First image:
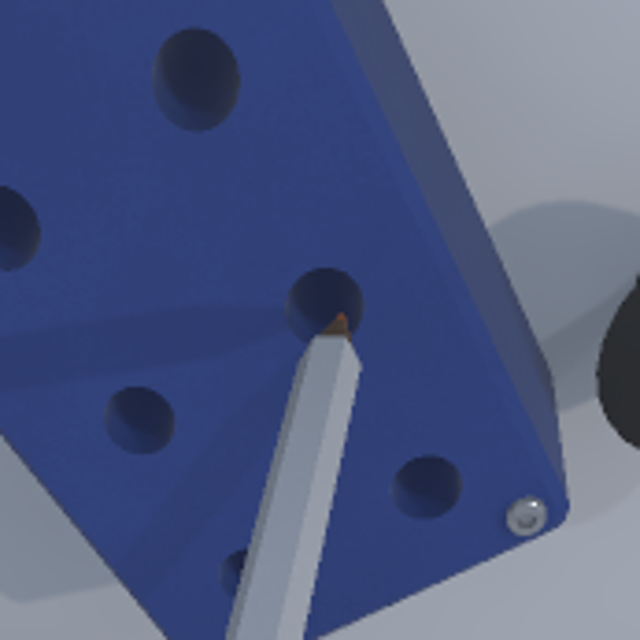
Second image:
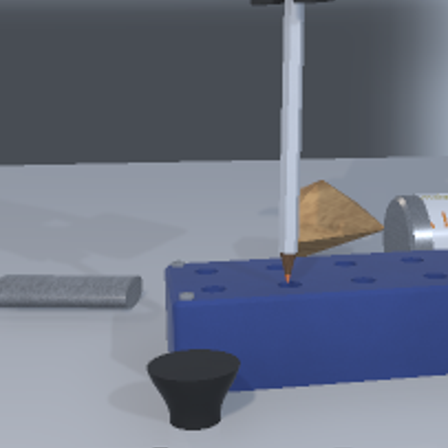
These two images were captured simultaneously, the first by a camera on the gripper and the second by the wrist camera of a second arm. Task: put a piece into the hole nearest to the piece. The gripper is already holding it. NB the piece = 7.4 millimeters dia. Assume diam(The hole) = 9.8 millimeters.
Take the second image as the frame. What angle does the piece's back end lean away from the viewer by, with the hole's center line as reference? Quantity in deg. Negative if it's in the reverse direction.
5
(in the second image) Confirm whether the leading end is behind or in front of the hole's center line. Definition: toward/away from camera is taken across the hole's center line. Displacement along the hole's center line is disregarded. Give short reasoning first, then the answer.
The second image: leading end at (287, 281), hole at (289, 284)
The first image: leading end at (341, 316), hole at (324, 308)
Let g be the gap along the axis, d the offset away from the second image's camera, and s the offset to the right in the second image
s ≈ -0.9 mm
In the second image it looks 1.1 mm out along the axis: 0.97 g + 0.25 d = 1.1
In the first image it looks 2.1 mm across the axis (right is positive): -0.92 d - 0.39 s = 2.1
Solving: g = 1.6 mm, d = -1.9 mm
Answer: In front
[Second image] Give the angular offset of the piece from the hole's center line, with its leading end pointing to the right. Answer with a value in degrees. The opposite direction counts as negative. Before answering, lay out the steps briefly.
Leading end at (287, 281)
50 mm back along its center line: (290, 148)
If it were straight, that would be at (285, 148)
The difference has a component of 5.2 px to the right
At about 2.73 px/mm, that's 5.2 / 2.73 = 1.9 mm
Its back end leans asin(1.9 / 50) = 2° that way, so its leading end points to the left
Answer: -2
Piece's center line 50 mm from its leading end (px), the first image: (281, 564)
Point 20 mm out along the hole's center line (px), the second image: (289, 232)
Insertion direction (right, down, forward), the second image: [0.01, 0.99, 0.16]
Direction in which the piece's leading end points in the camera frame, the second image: [-0.02, 1.00, 0.07]
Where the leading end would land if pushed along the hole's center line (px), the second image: (287, 286)
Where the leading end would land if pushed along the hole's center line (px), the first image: (341, 309)
